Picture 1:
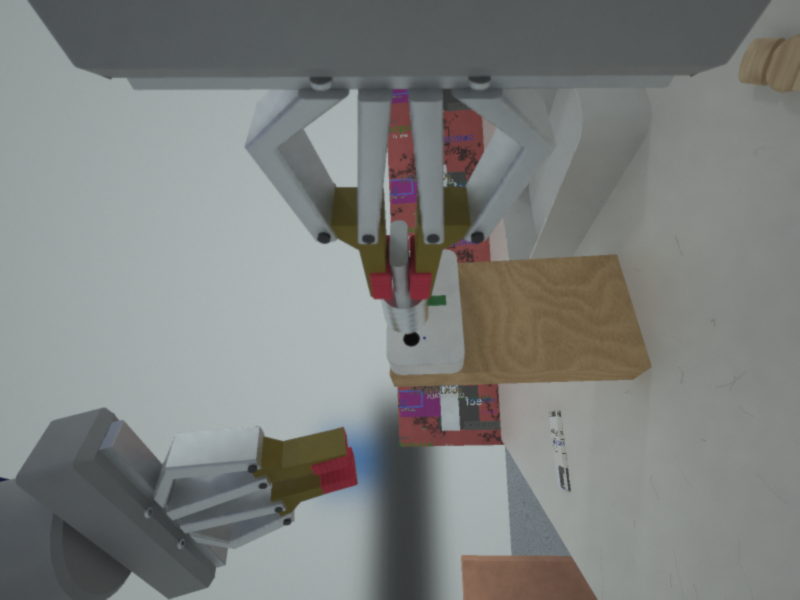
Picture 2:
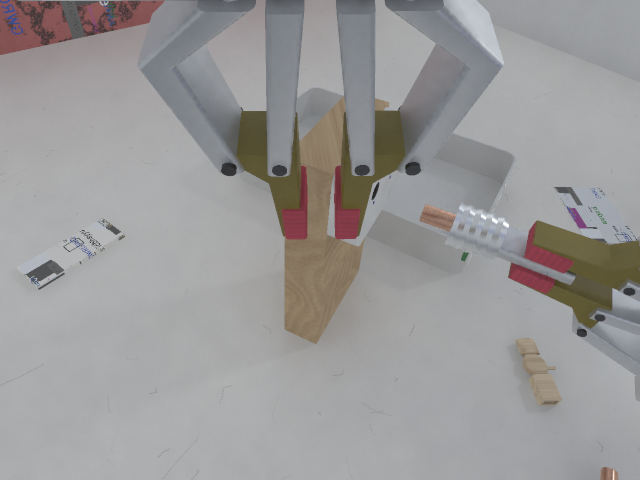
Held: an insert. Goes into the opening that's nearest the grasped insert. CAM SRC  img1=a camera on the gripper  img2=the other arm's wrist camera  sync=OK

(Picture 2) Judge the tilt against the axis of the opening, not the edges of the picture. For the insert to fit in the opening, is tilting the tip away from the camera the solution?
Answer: Yes
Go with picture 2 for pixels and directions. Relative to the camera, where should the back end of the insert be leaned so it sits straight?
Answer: Toward the camera
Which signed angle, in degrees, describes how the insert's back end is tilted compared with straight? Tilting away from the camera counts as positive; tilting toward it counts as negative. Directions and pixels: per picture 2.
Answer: +3°
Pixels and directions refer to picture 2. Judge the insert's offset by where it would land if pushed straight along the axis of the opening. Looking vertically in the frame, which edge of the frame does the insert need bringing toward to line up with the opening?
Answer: The top edge
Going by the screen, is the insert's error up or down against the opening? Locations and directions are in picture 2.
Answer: The error is down on the screen.
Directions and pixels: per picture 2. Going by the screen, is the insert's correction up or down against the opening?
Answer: The correction is up on the screen.
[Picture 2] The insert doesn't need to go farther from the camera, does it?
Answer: Yes, it does.
